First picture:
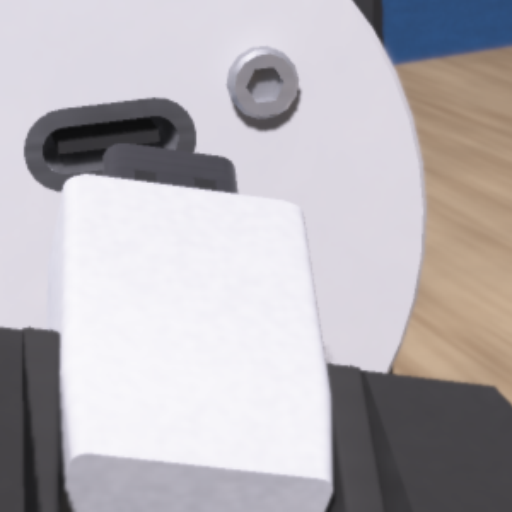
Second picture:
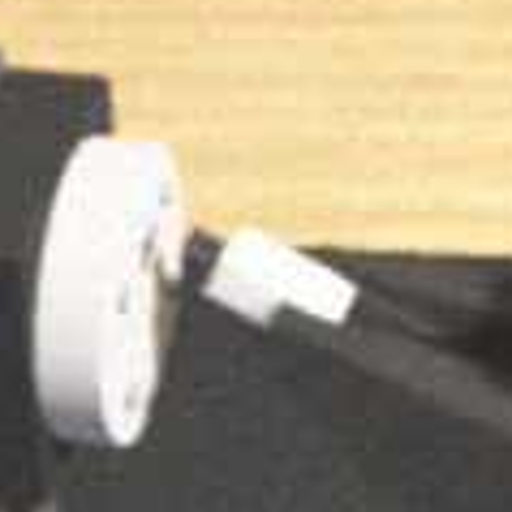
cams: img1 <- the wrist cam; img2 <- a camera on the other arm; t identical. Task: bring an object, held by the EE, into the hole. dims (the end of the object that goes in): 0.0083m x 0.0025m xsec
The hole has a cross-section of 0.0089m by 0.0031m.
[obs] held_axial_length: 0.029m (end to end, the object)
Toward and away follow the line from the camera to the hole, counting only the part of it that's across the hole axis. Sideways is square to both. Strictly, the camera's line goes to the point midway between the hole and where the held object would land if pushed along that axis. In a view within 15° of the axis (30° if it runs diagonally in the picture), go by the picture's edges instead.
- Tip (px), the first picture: x=169, y=163
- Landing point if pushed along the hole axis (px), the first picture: x=155, y=141
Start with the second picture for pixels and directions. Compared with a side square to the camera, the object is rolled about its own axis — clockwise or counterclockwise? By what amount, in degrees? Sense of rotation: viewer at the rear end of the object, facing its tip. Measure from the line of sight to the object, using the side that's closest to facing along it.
Can't tell exactly from this view: probably between 9 degrees counterclockwise and 50 degrees counterclockwise. A closer look or another angle would help.
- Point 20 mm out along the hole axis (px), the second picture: x=267, y=256
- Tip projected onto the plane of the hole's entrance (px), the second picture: x=152, y=234
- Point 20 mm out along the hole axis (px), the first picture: x=157, y=231
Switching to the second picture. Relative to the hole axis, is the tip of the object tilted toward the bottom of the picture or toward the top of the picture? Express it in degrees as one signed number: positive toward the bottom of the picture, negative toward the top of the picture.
-23
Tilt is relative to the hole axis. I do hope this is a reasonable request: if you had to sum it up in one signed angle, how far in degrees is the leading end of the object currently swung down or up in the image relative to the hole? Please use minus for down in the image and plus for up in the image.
+23°
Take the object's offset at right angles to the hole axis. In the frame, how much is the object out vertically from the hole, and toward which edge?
1.7 mm, toward the top edge
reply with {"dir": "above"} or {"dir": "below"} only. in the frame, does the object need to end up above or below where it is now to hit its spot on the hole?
{"dir": "below"}
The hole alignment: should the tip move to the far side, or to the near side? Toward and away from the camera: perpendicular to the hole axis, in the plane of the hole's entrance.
Near side
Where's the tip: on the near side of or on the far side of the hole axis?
Far side
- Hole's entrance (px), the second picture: x=148, y=244
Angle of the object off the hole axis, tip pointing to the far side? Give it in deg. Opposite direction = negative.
-8
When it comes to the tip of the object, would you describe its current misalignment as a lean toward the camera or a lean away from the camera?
Toward
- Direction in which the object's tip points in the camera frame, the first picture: [-0.01, -0.71, 0.70]
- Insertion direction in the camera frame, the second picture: [-0.99, -0.09, 0.15]
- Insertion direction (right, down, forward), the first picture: [-0.12, -0.38, 0.92]
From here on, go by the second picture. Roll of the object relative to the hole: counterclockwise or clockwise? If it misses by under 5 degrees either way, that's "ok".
Clockwise
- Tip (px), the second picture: x=186, y=238
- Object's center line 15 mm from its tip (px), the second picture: x=265, y=281
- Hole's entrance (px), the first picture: x=110, y=145
